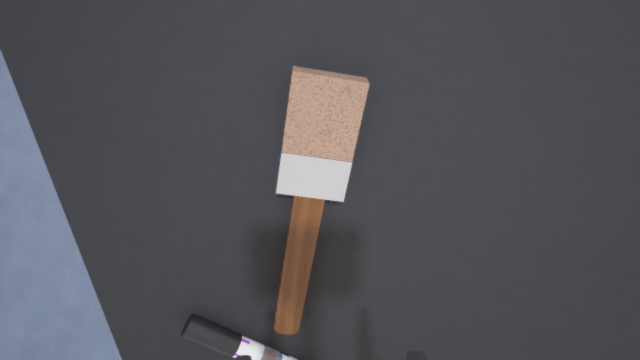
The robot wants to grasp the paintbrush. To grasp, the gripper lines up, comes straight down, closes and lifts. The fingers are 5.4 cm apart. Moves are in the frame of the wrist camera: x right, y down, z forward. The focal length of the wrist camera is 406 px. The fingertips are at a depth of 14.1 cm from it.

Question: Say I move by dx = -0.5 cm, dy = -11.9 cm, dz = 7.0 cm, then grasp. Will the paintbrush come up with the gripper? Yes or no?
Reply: No
